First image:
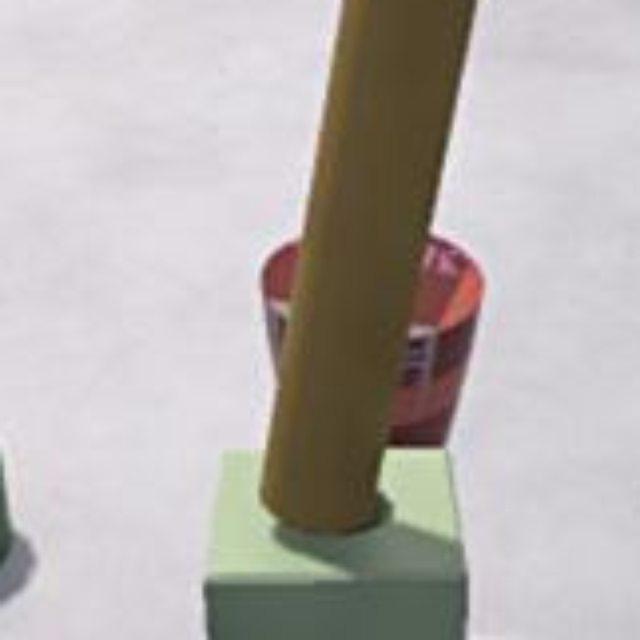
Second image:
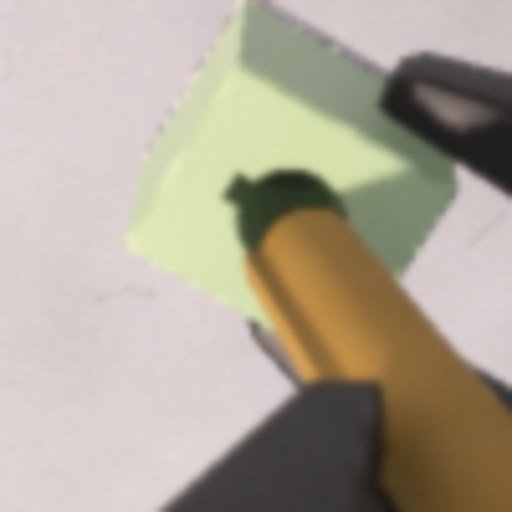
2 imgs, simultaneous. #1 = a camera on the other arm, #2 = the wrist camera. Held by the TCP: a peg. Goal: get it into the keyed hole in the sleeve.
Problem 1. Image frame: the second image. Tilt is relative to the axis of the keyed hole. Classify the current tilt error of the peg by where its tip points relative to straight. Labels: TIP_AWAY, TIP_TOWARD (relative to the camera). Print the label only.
TIP_AWAY

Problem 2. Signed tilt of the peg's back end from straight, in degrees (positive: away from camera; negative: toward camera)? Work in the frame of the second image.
-6°

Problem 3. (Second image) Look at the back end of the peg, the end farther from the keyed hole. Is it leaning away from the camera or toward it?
Toward it

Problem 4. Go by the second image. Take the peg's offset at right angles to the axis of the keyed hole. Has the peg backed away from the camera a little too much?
Yes

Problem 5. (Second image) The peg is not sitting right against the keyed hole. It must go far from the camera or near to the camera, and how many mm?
Near to the camera, by 2.3 mm.

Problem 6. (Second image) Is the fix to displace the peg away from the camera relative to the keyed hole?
No

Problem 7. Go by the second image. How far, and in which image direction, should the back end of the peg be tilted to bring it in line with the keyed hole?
9° to the left

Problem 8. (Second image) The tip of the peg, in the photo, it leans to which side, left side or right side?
left

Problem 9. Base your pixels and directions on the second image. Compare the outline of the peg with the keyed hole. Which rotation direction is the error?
Counterclockwise

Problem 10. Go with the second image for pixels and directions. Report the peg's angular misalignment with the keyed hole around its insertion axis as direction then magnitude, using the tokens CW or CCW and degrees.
CCW 34

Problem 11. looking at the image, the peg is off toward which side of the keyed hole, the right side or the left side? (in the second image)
the right side

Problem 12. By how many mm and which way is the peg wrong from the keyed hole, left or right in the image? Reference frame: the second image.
1.4 mm right

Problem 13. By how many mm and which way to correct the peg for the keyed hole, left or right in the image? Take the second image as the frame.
1.4 mm left
